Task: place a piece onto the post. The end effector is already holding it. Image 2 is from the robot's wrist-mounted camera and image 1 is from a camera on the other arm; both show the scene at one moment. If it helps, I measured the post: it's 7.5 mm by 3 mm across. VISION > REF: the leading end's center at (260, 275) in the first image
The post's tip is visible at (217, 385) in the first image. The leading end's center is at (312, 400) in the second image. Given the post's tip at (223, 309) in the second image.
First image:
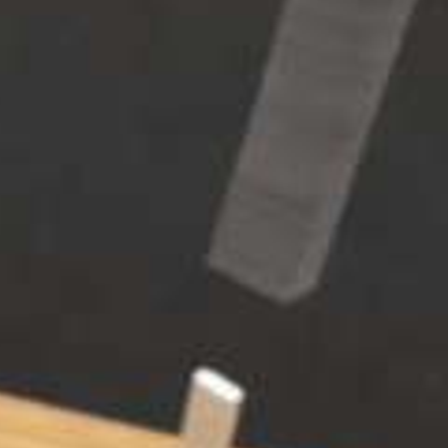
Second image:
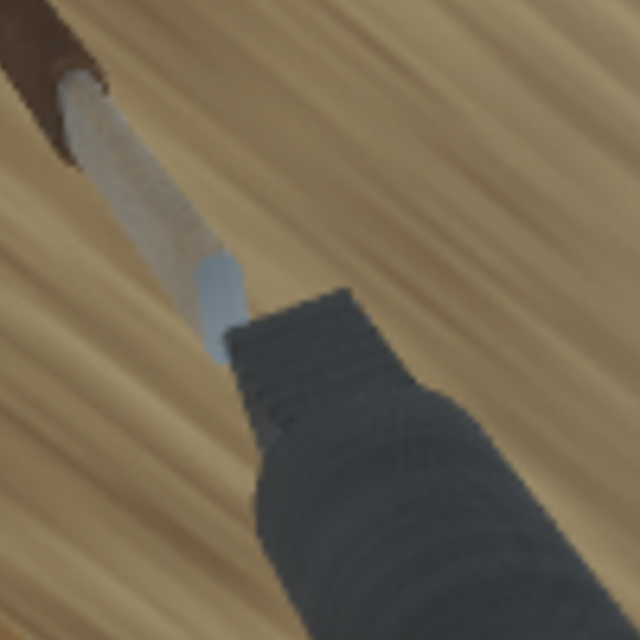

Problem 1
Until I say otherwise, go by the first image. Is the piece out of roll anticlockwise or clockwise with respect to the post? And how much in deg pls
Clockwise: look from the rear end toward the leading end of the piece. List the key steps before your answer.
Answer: Across its leading end, its midline runs from (221, 255) to (300, 296)
Matched to the post, that would run from (226, 253) to (295, 298)
So it's rolled about 10° anticlockwise
Answer: Anticlockwise, 10°

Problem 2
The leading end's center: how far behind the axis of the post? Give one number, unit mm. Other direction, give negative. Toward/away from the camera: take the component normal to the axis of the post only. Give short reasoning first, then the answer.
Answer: The first image: leading end at (260, 275), post at (217, 385)
The second image: leading end at (312, 400), post at (223, 309)
Let g be the gap along the axis, d the offset away from the first image's camera, and s the offset to the right in the first image
s ≈ 2.0 mm
In the first image it looks 15.3 mm out along the axis: 0.86 g + 0.51 d = 15.3
In the second image it looks 1.1 mm across the axis (right is positive): 0.99 d + 0.17 s = 1.1
Solving: g = 17.3 mm, d = 0.8 mm
Answer: 0.8

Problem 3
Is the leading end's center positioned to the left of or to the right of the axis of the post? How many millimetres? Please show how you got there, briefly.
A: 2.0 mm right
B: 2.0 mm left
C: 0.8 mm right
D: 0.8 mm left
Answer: Leading end at (260, 275), post at (217, 385)
Gap along the axis ≈ 17.4 mm
Pushed straight on, it lands at (233, 385)
Its miss has a component of 14.9 px to the right
Scale that way ≈ 7.46 px/mm
Offset = 14.9 / 7.46 = 2.0 mm
Answer: A

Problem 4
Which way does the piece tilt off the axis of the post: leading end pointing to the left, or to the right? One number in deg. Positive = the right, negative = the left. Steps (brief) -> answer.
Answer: Leading end at (260, 275)
30 mm back along its center line: (329, 62)
If it were straight, that would be at (313, 56)
The difference has a component of 16.5 px to the right
At about 8.67 px/mm, that's 16.5 / 8.67 = 1.9 mm
Its rear end leans asin(1.9 / 30) = 4° that way, so its leading end points to the left
Answer: -4

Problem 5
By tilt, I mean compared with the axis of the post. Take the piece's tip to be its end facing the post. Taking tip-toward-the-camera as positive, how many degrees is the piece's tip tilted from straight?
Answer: -2 degrees

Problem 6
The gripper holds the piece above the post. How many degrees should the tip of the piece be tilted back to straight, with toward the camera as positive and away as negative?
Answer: +2°
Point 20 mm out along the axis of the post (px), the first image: (248, 257)
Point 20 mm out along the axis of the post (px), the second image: (289, 399)
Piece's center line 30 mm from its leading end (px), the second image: (452, 616)
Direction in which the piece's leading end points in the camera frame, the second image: [-0.06, -0.35, 0.94]
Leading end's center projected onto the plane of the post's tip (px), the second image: (254, 322)

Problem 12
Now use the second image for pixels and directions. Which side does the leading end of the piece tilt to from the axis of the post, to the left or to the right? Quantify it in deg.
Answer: Left, 1°
